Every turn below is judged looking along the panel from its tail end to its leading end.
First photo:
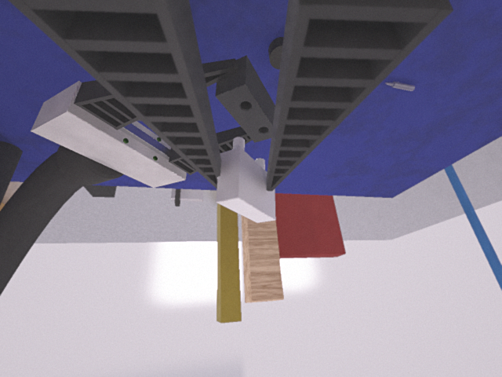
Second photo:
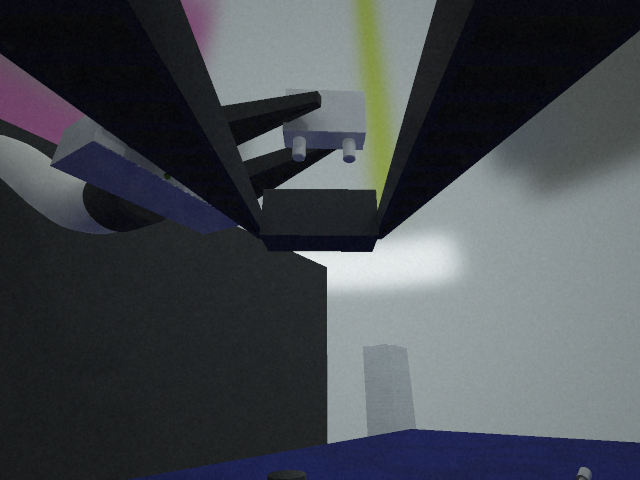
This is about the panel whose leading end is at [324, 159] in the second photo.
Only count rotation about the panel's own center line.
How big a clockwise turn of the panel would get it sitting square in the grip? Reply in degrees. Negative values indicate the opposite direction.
30
